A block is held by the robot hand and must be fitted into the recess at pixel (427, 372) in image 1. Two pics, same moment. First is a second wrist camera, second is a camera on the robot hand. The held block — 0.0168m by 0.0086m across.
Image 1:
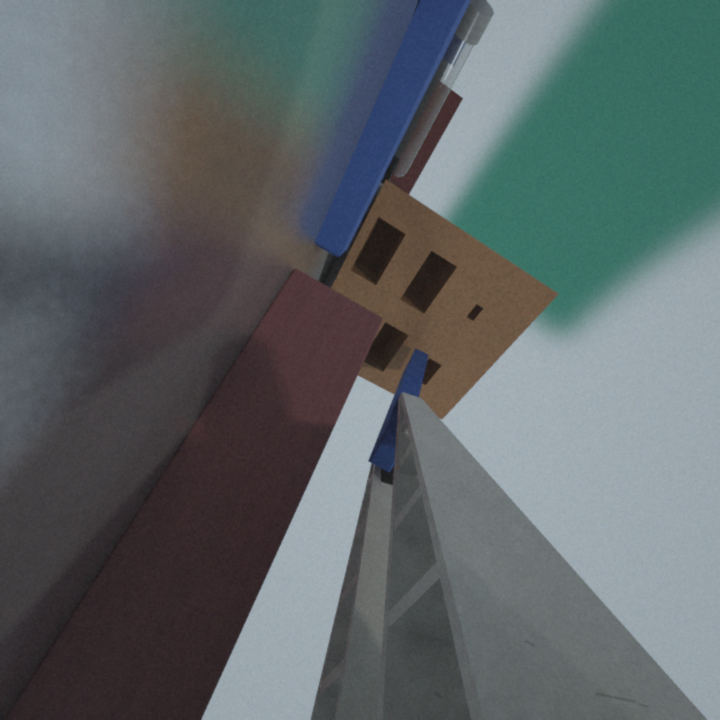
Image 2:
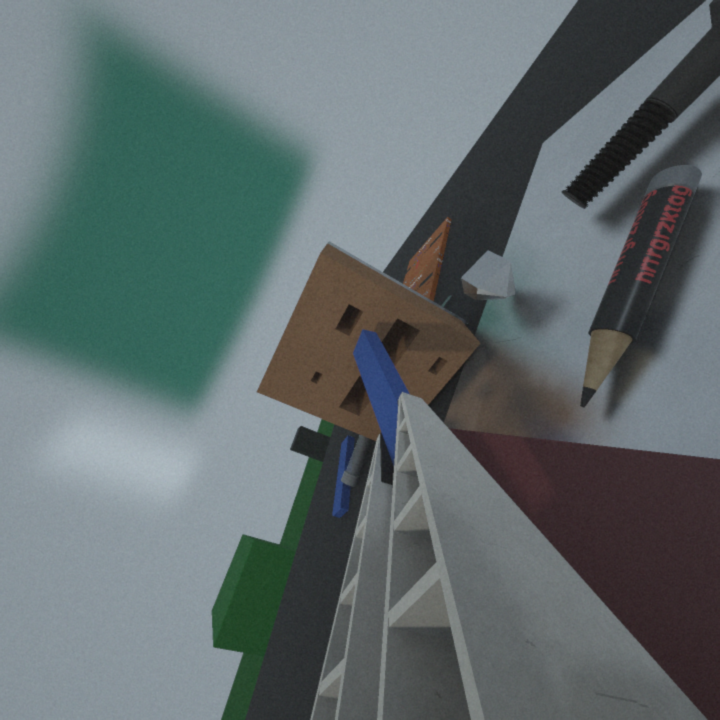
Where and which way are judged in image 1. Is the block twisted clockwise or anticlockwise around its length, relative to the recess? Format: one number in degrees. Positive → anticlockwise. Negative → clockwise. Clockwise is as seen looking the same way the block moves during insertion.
9

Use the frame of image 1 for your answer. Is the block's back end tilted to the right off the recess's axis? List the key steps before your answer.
Tip at (416, 362)
50 mm back along its center line: (403, 403)
If it were straight, that would be at (426, 413)
The difference has a component of 19.9 px to the left
At about 2.21 px/mm, that's 19.9 / 2.21 = 9.0 mm
Its back end leans asin(9.0 / 50) = 10° that way, so its tip points to the right
Final answer: no

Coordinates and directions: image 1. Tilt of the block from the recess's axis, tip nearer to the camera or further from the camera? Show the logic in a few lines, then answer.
Tip at (416, 362)
50 mm back along its center line: (403, 403)
If it were straight, that would be at (426, 413)
The difference has a component of 12.6 px nearer to the camera
At about 1.79 px/mm, that's 12.6 / 1.79 = 7.0 mm
Its back end leans asin(7.0 / 50) = 8° that way, so its tip points further from the camera
Final answer: further

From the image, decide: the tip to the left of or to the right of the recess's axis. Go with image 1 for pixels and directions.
left

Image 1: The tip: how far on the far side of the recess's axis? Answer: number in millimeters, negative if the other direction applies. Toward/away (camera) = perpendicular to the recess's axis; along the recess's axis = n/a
-12.9
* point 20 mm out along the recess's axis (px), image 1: (431, 388)
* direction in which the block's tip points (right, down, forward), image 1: [0.30, -0.36, 0.88]
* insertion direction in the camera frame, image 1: [0.09, -0.46, 0.88]
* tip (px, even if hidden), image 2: (363, 342)
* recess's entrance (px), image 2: (349, 320)
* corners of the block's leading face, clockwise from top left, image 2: (363, 330), (373, 332), (364, 353), (354, 351)
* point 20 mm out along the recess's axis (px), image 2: (347, 334)
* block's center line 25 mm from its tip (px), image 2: (374, 366)
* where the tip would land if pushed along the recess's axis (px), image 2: (363, 336)
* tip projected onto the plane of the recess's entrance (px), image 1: (415, 356)

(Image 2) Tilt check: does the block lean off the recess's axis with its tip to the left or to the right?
left

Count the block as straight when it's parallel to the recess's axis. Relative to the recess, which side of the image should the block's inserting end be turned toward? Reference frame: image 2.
Right
